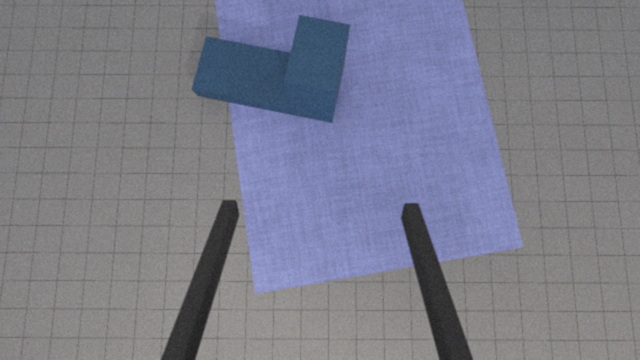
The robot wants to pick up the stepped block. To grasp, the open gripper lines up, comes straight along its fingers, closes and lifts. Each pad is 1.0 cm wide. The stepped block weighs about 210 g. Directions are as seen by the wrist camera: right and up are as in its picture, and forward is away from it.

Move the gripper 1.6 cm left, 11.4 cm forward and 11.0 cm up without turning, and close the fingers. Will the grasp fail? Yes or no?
No

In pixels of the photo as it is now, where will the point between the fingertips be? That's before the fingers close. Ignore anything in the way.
[300, 63]

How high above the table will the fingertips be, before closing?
4.5 cm

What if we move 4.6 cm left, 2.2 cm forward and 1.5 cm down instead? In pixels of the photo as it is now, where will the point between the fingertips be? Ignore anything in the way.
[234, 232]

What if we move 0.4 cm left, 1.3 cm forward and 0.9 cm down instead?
[312, 222]

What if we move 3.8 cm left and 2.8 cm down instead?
[238, 267]

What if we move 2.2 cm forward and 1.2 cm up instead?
[320, 182]
